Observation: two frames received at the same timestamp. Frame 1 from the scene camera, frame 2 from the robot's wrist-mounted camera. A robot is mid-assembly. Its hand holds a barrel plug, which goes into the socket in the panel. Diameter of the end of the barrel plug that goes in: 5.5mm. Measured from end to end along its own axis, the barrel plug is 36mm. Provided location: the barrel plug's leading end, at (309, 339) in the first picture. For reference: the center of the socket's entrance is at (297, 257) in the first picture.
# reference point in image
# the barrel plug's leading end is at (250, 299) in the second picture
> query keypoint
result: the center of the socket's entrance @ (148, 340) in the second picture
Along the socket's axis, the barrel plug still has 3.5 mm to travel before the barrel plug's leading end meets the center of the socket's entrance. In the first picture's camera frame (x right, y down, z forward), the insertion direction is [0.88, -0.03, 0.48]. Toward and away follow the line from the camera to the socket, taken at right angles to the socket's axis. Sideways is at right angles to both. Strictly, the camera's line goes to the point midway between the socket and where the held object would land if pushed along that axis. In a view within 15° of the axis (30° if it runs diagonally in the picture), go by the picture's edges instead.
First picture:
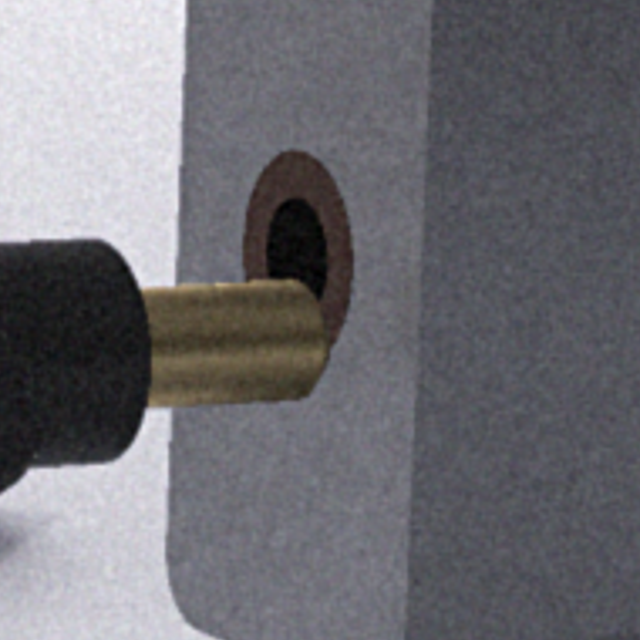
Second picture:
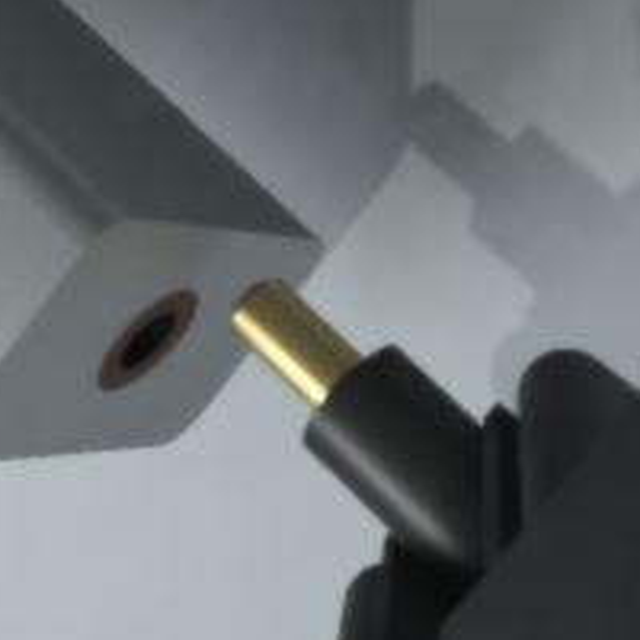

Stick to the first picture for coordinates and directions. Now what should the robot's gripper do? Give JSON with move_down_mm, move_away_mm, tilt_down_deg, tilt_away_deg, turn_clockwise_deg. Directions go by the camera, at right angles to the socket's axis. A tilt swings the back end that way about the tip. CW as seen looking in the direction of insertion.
{"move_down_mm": -3.8, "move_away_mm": 6.7, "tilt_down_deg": 0, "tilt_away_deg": 0, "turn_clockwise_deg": 0}
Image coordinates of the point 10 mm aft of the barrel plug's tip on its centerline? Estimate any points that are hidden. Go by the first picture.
(117, 349)
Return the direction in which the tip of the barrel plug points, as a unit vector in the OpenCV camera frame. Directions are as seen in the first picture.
[0.88, -0.03, 0.48]
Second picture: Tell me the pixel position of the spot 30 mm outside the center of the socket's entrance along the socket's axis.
(428, 622)
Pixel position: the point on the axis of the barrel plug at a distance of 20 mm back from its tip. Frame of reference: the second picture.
(438, 480)
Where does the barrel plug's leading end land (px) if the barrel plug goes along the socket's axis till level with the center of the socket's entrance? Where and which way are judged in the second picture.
(219, 269)
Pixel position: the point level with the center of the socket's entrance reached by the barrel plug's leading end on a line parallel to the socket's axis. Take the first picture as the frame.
(374, 336)
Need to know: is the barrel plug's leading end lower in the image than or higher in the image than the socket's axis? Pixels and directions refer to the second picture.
Higher
